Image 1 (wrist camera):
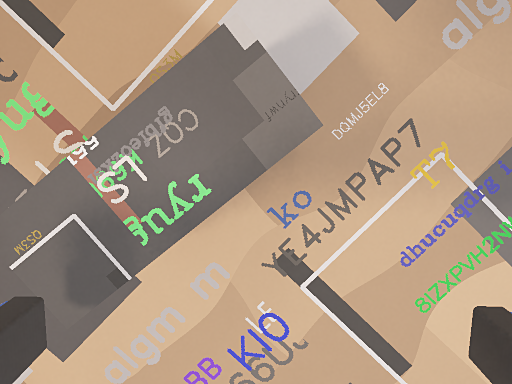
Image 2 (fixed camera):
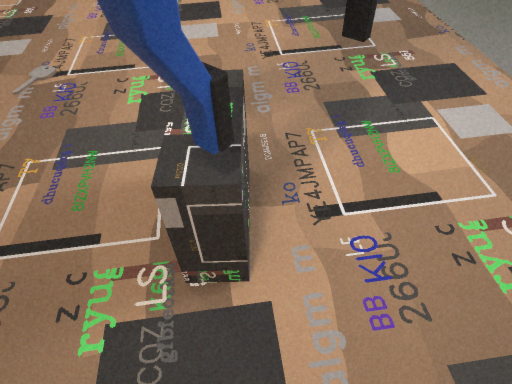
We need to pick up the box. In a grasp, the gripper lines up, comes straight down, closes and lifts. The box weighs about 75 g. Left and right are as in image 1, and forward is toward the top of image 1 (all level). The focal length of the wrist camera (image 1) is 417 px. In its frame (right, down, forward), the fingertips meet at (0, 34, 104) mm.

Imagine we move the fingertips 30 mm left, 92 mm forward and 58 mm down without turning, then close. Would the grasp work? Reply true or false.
false

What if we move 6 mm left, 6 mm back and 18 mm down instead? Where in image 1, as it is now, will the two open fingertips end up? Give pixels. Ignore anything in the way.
(60, 313) and (418, 321)

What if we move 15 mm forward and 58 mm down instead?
(120, 215) and (397, 221)

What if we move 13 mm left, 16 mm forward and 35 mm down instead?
(55, 227) and (379, 234)
